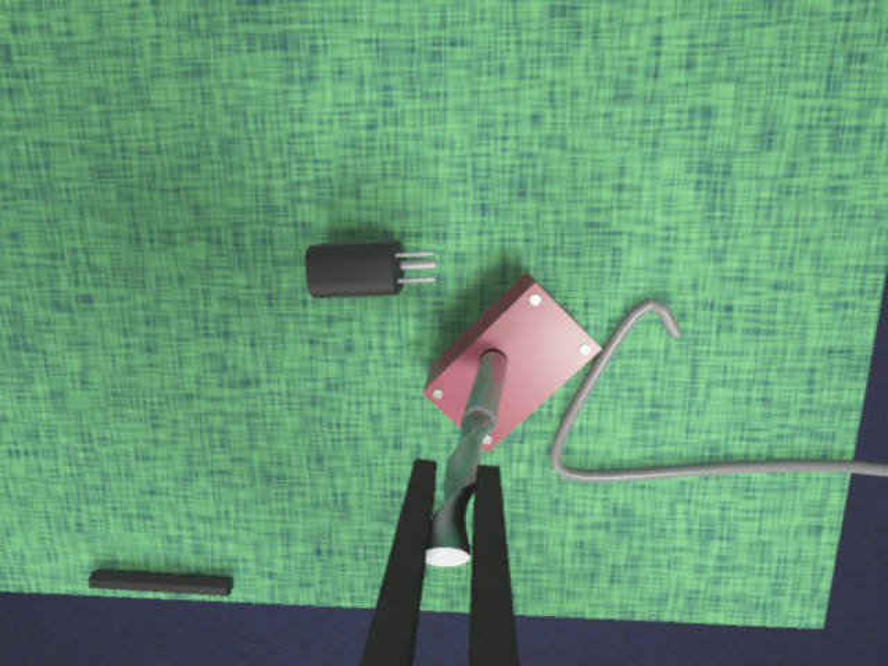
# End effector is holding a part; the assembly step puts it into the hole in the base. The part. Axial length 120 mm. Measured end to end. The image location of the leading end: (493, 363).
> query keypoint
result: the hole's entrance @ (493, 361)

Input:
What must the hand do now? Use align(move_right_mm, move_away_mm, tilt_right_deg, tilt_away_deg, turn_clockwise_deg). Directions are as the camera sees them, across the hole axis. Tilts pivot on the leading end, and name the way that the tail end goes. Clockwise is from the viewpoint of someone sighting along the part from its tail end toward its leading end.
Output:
align(-0.1, 1.3, 8, -7, 0)
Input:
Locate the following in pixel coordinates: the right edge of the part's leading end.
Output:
(504, 362)
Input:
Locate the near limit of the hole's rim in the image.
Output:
(491, 348)
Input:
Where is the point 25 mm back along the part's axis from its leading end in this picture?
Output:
(487, 387)
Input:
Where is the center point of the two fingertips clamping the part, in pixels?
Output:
(455, 481)
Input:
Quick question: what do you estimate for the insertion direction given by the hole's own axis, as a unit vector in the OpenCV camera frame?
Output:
[0.06, -0.21, 0.97]
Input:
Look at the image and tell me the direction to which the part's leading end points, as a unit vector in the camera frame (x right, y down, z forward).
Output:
[0.19, -0.33, 0.92]
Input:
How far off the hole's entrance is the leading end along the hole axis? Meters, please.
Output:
0.0069 m
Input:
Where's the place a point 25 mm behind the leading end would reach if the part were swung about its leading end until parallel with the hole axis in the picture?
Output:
(495, 380)
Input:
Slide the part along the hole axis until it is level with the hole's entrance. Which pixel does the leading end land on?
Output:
(493, 359)
